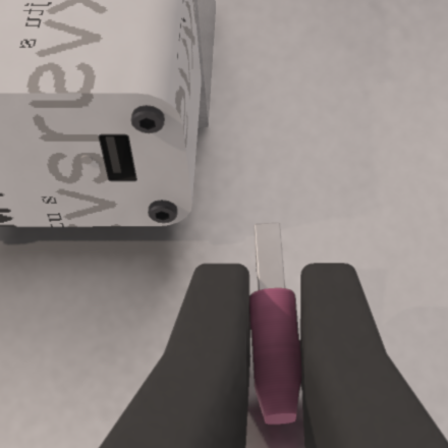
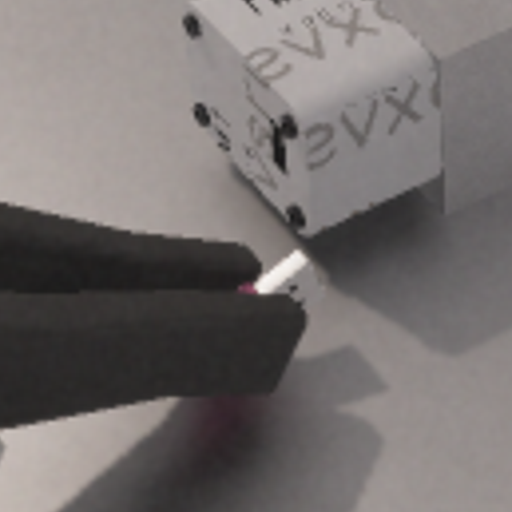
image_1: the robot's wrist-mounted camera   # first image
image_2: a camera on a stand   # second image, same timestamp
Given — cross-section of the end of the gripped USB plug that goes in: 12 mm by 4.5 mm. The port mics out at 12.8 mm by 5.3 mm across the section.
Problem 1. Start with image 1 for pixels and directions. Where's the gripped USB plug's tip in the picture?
(267, 234)
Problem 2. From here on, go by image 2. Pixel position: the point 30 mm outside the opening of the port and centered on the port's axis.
(152, 204)
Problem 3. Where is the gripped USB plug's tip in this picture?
(311, 272)
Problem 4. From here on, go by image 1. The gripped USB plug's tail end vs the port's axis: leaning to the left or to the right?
right
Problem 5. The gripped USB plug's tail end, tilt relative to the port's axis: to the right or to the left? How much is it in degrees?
6° right
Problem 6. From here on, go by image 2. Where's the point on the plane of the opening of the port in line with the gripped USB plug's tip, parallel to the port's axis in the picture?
(347, 255)
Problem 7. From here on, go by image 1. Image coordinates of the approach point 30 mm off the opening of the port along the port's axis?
(95, 309)
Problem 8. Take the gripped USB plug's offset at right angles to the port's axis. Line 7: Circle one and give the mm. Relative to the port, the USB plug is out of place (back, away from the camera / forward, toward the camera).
Back, away from the camera, 8 mm
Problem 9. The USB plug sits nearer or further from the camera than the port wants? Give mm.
Further, 8 mm.
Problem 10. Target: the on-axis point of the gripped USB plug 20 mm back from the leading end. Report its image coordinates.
(275, 347)
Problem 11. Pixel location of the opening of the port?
(118, 158)
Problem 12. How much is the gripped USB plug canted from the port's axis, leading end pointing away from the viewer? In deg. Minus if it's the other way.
-14
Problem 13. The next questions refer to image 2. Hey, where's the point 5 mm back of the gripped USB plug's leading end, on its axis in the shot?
(292, 287)
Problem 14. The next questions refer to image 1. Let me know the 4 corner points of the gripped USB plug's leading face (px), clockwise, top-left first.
(253, 223), (280, 221), (279, 245), (254, 247)
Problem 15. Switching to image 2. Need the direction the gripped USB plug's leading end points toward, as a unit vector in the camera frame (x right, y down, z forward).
[0.76, -0.60, 0.24]
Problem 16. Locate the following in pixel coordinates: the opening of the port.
(279, 147)
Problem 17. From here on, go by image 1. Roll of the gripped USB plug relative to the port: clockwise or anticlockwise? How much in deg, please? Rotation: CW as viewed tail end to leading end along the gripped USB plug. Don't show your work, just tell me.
0°
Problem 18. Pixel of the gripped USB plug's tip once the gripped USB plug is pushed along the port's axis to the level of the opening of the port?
(267, 196)
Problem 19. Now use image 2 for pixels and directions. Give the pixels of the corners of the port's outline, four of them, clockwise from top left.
(270, 117), (283, 131), (287, 177), (274, 163)
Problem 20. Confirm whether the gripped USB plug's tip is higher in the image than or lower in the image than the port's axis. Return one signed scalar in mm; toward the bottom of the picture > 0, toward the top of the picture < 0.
26
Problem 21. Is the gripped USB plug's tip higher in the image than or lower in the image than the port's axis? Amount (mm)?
26 mm lower
